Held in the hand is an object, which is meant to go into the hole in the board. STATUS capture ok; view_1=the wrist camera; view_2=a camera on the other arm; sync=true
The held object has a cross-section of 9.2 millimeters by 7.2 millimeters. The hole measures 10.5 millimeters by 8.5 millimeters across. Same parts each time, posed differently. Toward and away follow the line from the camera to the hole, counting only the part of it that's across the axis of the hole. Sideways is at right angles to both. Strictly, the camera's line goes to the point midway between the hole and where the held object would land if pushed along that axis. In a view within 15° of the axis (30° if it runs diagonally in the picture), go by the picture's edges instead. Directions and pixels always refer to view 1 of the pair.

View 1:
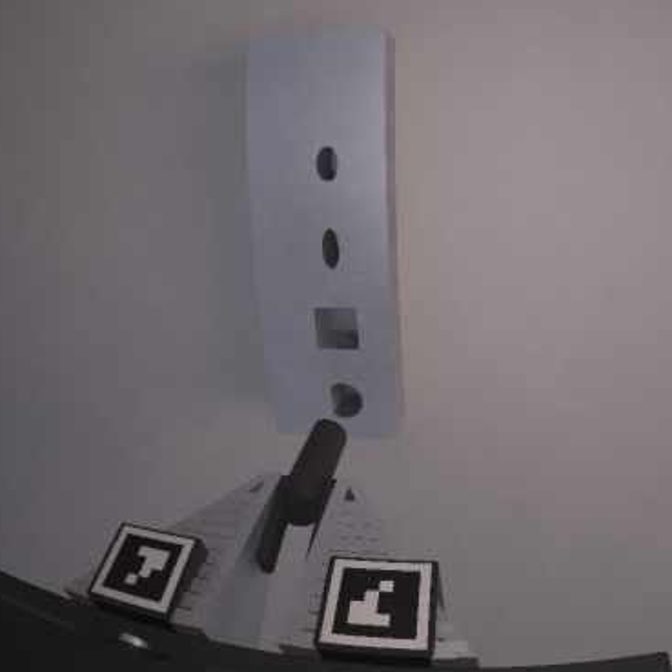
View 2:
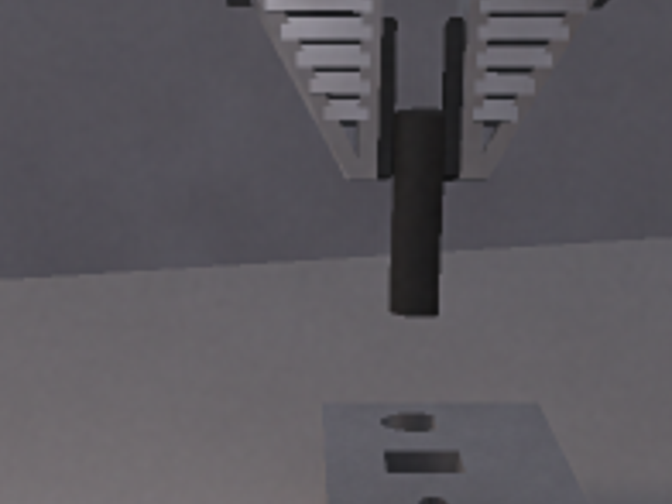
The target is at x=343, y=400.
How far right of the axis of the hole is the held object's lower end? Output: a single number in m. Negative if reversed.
0.0002
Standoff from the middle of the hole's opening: 0.0174 m

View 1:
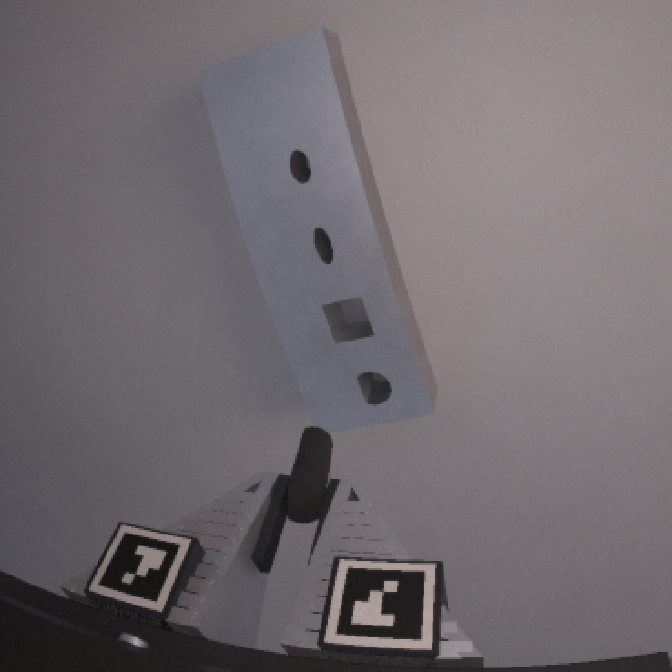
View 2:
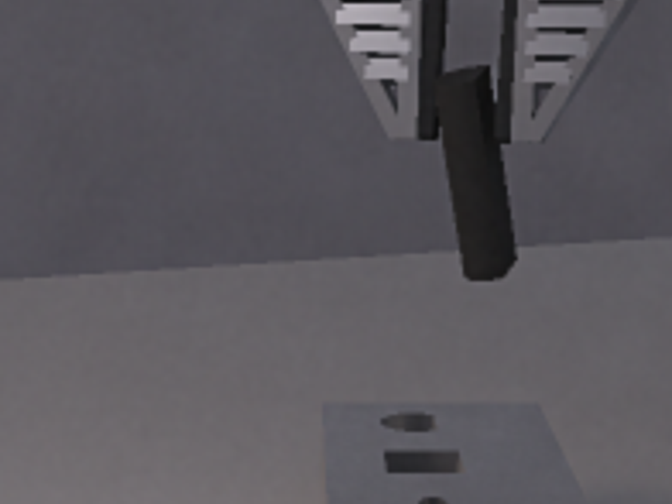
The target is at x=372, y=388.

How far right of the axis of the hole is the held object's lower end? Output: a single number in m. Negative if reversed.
-0.0084
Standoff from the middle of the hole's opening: 0.0236 m

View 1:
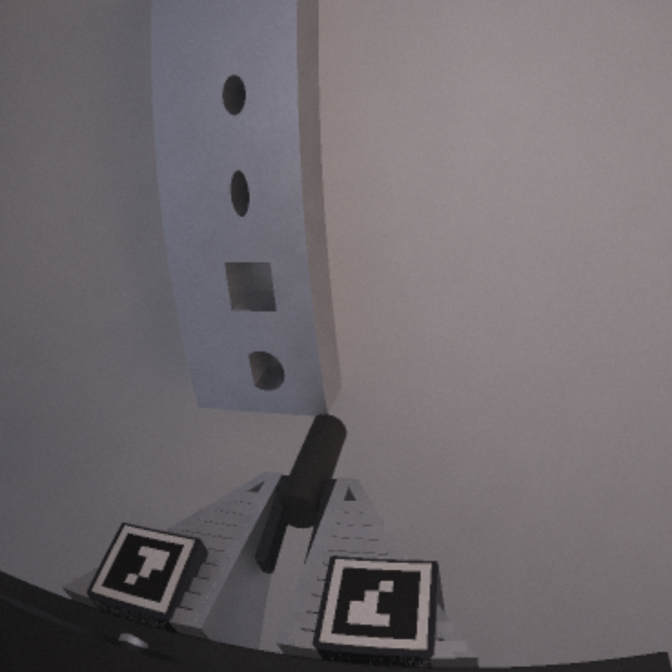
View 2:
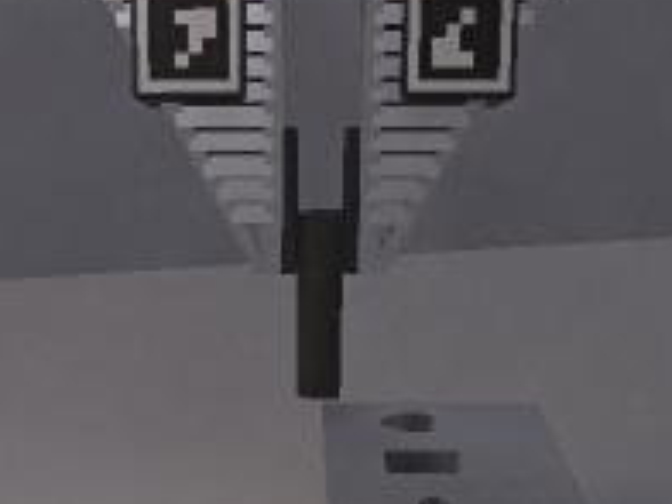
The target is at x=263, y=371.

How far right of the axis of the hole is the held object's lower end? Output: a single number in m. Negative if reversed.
0.0200
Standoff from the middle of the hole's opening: 0.0006 m
